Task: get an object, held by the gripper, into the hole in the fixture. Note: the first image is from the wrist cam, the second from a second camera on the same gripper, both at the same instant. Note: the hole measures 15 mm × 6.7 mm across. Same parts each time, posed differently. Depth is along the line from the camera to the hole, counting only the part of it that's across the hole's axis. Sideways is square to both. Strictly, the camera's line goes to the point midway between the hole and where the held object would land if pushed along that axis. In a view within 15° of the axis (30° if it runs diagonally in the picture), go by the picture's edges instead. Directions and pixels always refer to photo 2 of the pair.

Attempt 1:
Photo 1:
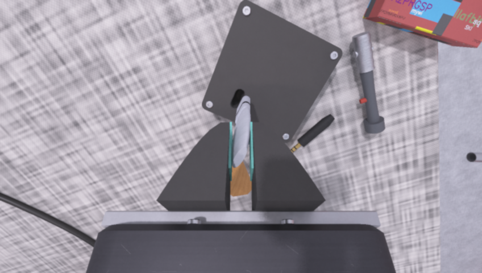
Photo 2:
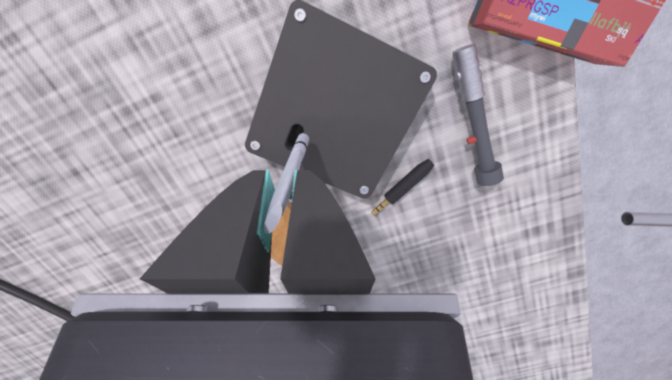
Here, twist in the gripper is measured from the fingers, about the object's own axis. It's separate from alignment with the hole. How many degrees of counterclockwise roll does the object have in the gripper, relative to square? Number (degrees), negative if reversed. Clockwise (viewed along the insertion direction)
-26
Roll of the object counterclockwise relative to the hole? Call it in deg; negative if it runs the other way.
-2
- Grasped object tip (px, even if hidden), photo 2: (300, 145)
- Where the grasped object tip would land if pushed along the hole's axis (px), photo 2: (302, 139)
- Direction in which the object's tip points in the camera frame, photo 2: [0.04, -0.49, 0.87]

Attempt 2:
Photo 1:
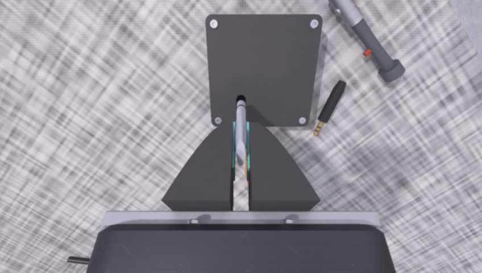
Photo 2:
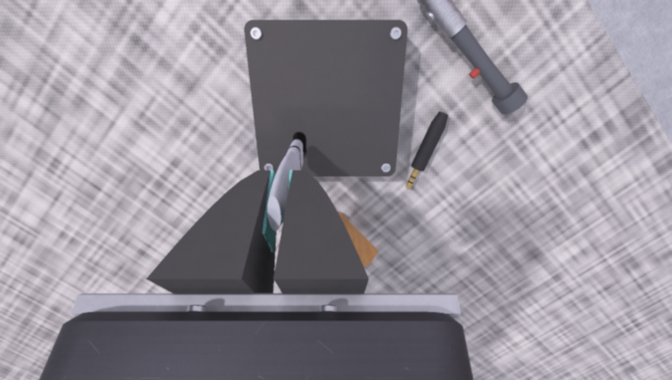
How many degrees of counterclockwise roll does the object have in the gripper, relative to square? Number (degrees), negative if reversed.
0
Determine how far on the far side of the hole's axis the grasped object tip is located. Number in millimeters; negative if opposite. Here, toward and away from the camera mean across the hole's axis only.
0
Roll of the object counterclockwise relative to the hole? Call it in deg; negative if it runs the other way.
0
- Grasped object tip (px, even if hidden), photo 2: (297, 152)
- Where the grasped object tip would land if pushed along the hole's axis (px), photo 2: (299, 146)
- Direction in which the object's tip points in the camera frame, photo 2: [0.00, -0.41, 0.91]

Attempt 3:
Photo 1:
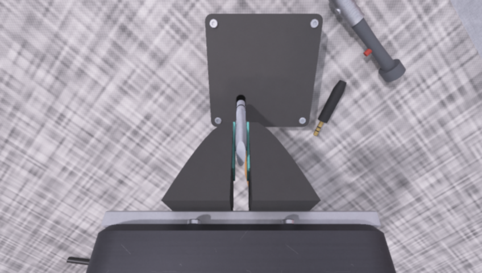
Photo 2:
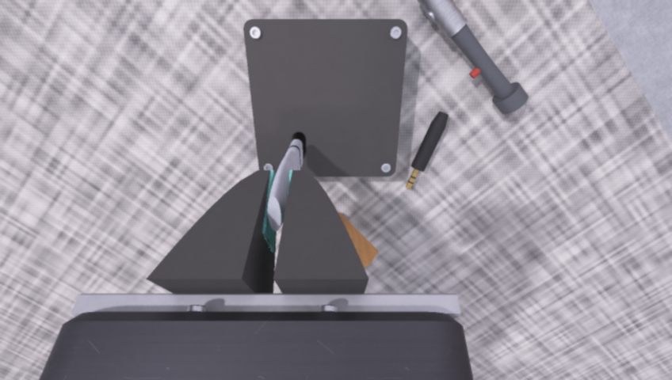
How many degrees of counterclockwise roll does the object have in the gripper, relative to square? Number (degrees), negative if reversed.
0
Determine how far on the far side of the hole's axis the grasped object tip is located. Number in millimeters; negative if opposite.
0
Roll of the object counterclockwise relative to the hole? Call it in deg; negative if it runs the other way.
0
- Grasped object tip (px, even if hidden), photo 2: (297, 152)
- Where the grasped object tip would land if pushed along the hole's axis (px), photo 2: (299, 146)
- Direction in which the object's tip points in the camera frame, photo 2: [0.00, -0.42, 0.91]

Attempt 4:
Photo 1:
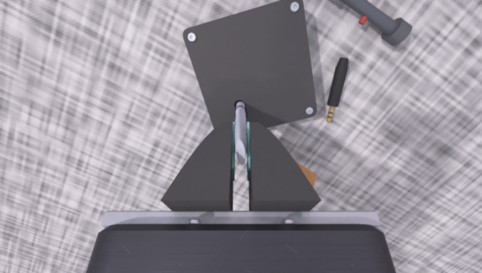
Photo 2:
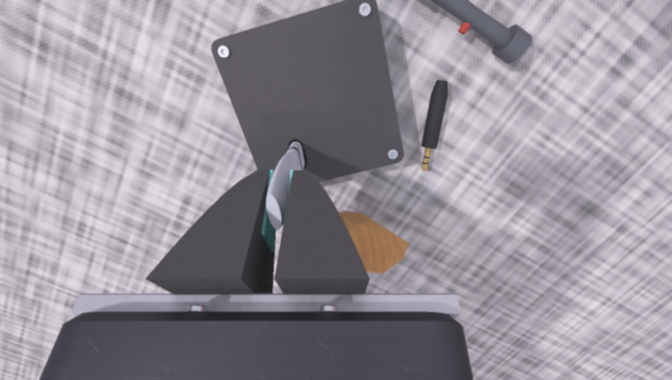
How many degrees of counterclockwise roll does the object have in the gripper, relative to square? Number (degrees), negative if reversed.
8
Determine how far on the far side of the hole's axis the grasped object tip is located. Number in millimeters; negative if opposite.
-1
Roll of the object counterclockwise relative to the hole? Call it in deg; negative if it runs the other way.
-7
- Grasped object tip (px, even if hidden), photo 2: (297, 154)
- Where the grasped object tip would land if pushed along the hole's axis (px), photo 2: (298, 153)
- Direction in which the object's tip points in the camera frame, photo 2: [0.00, -0.39, 0.92]
